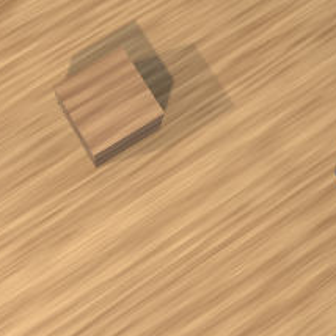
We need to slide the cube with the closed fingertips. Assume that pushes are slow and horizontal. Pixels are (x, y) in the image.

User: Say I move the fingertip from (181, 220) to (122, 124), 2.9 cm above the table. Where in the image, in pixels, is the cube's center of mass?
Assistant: (108, 108)

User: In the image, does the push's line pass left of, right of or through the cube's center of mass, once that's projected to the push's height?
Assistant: Through it

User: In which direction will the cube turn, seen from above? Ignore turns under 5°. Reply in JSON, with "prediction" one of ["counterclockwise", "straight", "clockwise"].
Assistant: {"prediction": "straight"}
